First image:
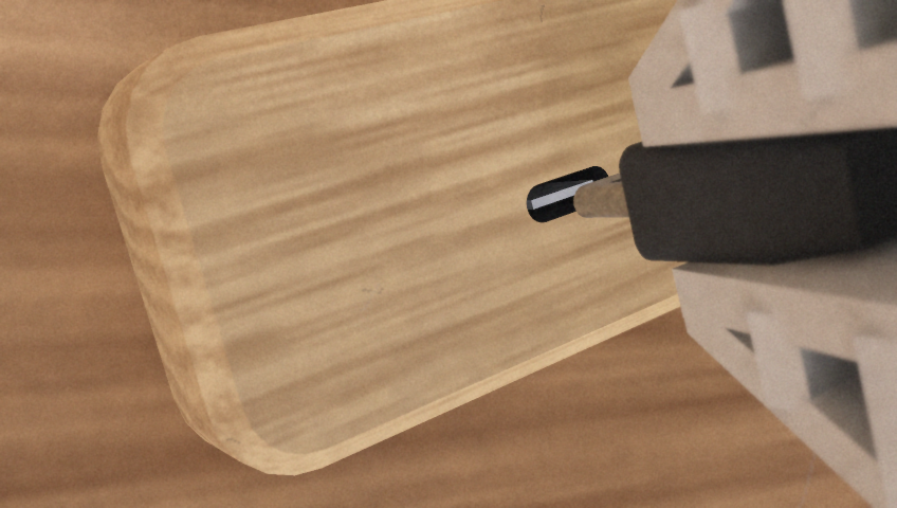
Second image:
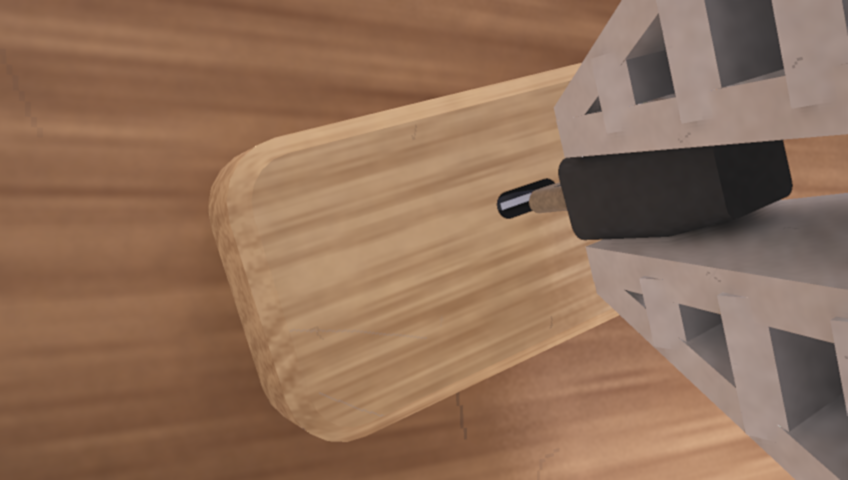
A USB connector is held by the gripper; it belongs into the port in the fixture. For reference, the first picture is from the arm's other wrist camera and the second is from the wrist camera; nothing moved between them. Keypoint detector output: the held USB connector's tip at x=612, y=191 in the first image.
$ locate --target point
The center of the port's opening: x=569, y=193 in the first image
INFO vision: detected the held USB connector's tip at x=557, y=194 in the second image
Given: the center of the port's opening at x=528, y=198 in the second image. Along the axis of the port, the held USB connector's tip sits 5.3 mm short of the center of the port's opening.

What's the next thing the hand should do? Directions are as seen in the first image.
It's lined up and straight, so slide it straight in.

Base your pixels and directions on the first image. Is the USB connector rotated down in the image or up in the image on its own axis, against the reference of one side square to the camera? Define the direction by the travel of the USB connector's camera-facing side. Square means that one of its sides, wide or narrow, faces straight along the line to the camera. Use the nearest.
Down

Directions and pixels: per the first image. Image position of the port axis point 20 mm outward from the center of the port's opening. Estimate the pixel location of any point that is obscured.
x=762, y=183

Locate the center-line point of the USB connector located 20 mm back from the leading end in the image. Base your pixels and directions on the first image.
x=833, y=180

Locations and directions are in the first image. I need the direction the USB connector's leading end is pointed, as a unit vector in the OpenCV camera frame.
[-0.52, -0.03, 0.85]

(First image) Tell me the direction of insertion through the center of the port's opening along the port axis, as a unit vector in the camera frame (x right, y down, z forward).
[-0.52, -0.02, 0.85]

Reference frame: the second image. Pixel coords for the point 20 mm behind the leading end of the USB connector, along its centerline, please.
x=710, y=174

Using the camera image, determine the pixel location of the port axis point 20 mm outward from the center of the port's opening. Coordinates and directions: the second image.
x=661, y=181

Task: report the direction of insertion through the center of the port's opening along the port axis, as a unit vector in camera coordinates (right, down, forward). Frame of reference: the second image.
[-0.47, 0.02, 0.88]

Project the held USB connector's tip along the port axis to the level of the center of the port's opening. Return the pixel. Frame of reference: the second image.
x=528, y=198

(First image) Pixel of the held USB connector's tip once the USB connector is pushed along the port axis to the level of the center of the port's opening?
x=569, y=193
